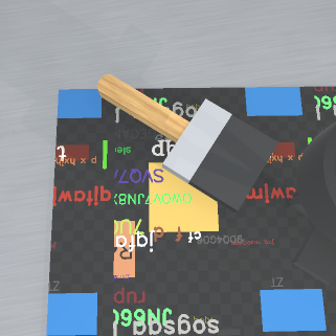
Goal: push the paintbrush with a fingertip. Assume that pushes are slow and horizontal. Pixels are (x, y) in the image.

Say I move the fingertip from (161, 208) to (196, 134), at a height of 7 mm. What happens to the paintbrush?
It slides along with almost no turn.
